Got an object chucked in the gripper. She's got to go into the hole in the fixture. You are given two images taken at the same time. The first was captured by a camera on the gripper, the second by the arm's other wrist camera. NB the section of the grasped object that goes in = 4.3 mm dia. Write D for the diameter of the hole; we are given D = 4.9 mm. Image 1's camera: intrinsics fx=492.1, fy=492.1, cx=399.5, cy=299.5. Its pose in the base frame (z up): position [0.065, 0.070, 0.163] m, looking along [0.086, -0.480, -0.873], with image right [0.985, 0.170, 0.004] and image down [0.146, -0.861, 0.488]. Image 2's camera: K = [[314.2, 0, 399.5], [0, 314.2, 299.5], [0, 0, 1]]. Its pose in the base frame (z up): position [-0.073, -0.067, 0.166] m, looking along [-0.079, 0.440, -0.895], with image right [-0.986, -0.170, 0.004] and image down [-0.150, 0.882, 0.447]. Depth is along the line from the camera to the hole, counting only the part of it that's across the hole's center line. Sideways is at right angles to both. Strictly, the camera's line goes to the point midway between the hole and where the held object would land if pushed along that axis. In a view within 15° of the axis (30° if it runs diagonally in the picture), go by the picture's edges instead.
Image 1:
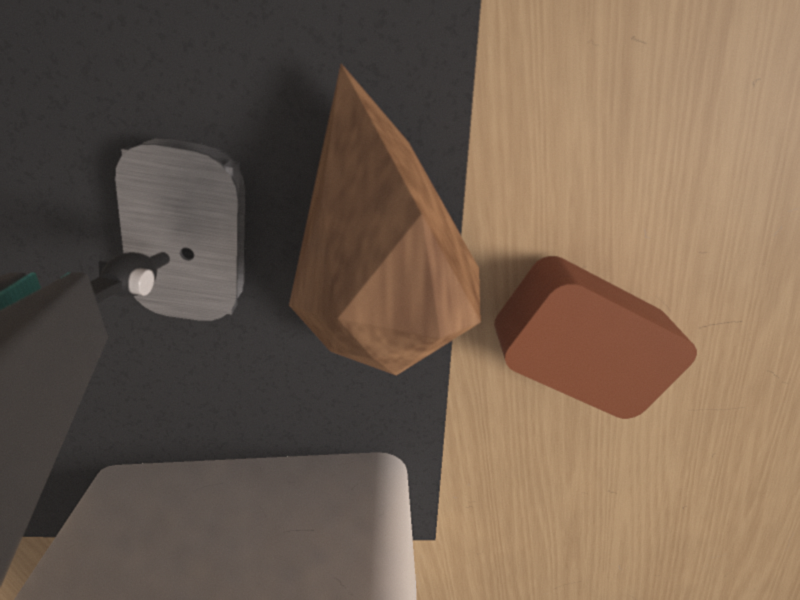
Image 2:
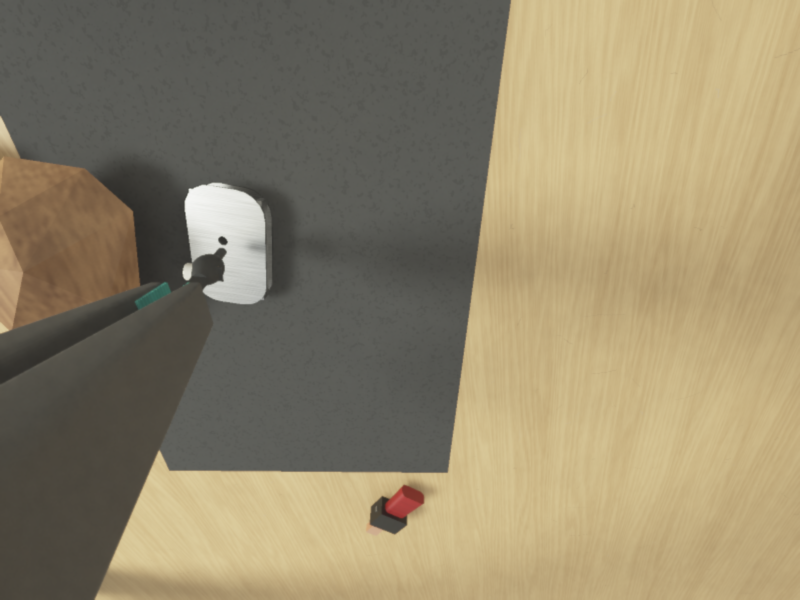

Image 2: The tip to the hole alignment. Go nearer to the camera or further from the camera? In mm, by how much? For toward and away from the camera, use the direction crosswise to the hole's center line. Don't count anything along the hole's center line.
1.9 mm further
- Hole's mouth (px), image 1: (186, 254)
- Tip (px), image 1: (163, 258)
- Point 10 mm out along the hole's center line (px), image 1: (175, 266)
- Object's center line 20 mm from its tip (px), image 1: (124, 276)
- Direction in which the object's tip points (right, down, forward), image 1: [0.10, -0.34, 0.93]
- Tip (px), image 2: (222, 251)
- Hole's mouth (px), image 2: (222, 240)
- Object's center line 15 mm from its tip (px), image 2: (210, 266)
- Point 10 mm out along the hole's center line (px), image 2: (212, 246)
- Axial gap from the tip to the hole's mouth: 8.8 mm
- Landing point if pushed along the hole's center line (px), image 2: (231, 245)
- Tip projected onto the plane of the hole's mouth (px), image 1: (174, 247)
